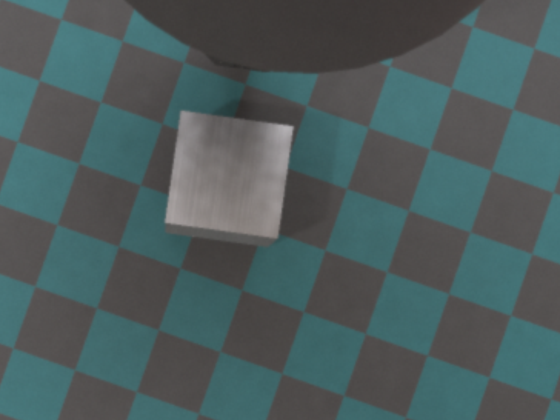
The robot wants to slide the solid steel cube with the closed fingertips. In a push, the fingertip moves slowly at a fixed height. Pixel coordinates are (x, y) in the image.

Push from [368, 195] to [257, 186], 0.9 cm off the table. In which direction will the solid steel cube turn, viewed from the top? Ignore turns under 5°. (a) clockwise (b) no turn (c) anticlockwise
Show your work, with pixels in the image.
In the image, it goes mostly left.
The center of mass is at [226, 182].
The push's line passes through the center of mass.
Pushing left, through the center of mass, slides it with almost no turn.
Answer: b
